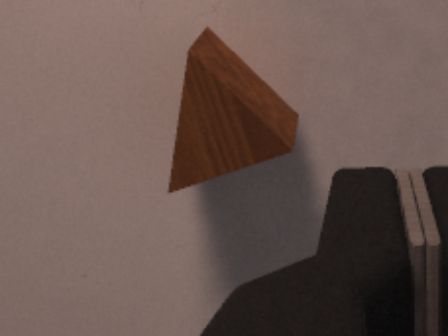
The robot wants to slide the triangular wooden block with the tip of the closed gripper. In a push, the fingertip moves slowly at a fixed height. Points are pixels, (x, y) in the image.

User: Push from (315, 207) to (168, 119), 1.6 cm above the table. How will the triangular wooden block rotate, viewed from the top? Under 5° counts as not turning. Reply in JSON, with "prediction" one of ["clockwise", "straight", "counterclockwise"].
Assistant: {"prediction": "clockwise"}
